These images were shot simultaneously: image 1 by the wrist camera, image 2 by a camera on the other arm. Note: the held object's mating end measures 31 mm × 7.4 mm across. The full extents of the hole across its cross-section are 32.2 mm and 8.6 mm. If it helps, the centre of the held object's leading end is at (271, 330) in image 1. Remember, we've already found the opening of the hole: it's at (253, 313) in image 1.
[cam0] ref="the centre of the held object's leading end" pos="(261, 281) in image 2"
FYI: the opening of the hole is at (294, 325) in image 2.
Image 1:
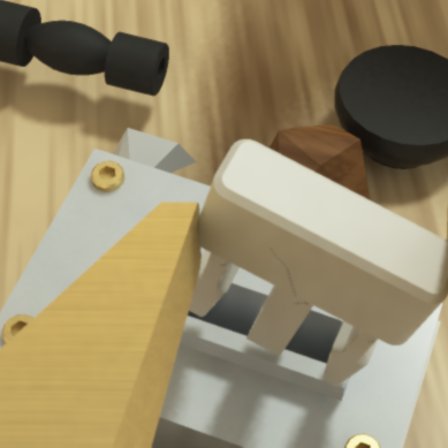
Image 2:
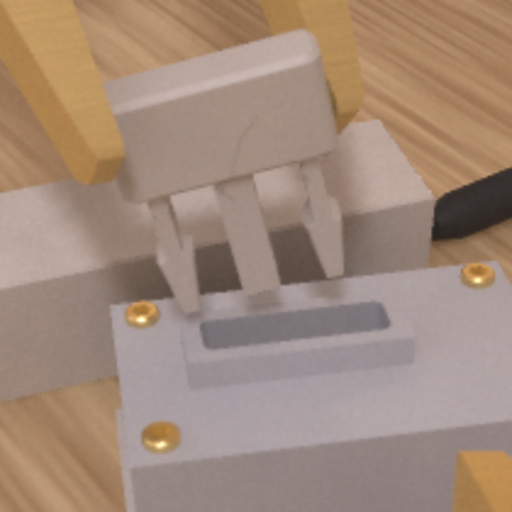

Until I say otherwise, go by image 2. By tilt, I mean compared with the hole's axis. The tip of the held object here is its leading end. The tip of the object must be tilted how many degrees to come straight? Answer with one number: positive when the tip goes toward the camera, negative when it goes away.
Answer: +3°
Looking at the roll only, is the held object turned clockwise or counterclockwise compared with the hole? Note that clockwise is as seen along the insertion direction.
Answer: clockwise
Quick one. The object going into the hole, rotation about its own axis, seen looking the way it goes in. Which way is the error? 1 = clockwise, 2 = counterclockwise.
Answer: 1
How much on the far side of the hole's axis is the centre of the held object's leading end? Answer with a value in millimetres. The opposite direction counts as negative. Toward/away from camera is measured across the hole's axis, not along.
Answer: 3.8
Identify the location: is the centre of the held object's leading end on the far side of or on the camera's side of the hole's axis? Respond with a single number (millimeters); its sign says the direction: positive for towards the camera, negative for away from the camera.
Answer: -3.8
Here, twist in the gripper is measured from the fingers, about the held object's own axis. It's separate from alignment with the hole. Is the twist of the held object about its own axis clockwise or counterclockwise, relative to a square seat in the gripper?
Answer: clockwise
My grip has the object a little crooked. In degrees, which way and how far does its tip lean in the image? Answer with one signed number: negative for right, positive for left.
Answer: -11°
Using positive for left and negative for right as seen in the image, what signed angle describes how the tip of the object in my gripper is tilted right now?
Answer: -11°
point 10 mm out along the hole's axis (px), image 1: (254, 287)
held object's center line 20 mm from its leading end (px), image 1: (301, 280)
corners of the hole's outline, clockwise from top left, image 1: (176, 264), (348, 322), (333, 366), (157, 305)
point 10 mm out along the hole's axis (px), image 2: (294, 275)
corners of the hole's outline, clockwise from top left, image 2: (198, 321), (381, 300), (393, 328), (204, 350)
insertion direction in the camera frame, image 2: [0.05, 0.78, 0.62]
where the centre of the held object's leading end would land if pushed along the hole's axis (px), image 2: (262, 313)
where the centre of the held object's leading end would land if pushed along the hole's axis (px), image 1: (270, 346)
